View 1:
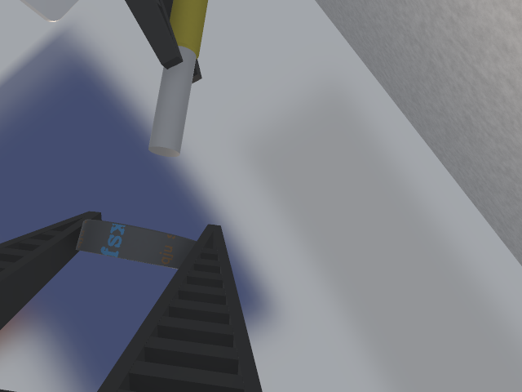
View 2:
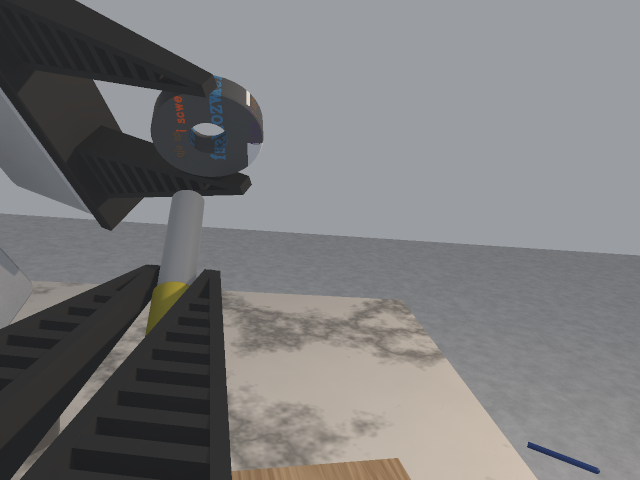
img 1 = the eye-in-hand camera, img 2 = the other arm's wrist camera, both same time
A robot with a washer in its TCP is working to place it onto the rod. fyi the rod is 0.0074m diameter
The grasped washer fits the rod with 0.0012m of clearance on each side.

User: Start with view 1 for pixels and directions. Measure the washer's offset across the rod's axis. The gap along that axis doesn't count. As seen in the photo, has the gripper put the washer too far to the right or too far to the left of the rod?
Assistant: It has put it too far to the left.
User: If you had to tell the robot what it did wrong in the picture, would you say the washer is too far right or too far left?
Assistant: I'd say it's too far left.
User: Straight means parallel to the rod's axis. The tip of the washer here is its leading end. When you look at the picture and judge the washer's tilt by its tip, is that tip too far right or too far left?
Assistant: The tip is too far right.
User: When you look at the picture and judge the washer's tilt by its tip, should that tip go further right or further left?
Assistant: The tip should go further left.
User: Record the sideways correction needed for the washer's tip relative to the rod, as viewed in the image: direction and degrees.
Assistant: Left, 3°
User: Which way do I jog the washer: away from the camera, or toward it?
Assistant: toward
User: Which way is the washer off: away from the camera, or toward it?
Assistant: away
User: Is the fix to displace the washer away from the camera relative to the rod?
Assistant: No
